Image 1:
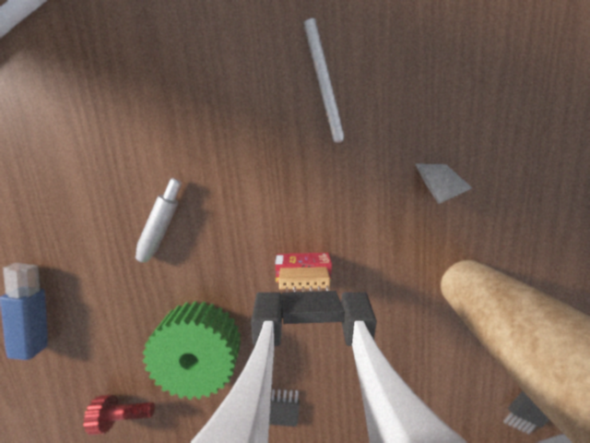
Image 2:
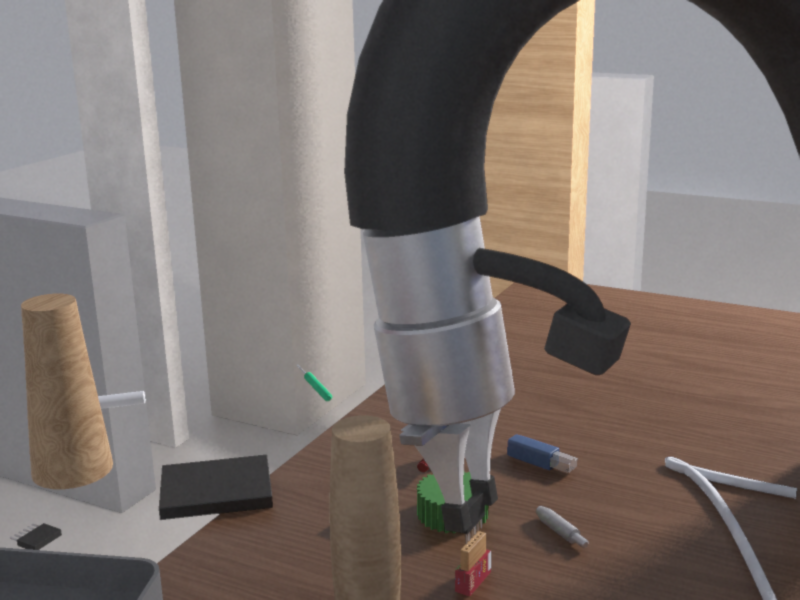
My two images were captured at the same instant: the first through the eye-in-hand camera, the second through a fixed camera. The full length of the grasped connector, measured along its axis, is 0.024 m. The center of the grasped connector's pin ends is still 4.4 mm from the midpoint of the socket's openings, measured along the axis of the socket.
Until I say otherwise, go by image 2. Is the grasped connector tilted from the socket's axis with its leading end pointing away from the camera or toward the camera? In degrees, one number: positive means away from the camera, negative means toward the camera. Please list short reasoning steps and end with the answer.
If it were straight, the grasped connector would be seen about 57° from end-on
It's seen about 54° from end-on
Its rear end leans 57 - 54 = 3° toward the camera, so its leading end points away from the camera
Final answer: 3
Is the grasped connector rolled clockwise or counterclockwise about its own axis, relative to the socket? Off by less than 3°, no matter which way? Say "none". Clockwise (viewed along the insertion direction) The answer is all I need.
none
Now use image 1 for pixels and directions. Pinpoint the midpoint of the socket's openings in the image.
[304, 284]
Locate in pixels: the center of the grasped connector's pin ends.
[306, 287]
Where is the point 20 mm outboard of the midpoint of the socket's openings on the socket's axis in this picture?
[306, 307]
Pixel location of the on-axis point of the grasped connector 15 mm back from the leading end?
[310, 304]
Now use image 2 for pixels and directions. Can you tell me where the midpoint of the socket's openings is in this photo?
[473, 541]
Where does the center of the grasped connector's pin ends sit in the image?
[473, 535]
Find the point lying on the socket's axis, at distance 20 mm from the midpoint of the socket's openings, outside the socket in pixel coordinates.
[473, 510]
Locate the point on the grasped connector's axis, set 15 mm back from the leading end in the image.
[472, 513]
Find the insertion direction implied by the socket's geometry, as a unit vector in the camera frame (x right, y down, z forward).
[0.02, 0.94, 0.34]
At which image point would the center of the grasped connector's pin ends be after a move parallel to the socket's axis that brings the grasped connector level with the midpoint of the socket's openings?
[473, 542]
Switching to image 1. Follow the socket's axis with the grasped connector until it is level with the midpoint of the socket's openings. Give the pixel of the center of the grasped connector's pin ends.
[306, 282]
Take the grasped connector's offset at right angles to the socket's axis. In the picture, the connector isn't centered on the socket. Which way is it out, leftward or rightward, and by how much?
Rightward, 1.0 mm
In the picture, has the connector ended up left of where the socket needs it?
No
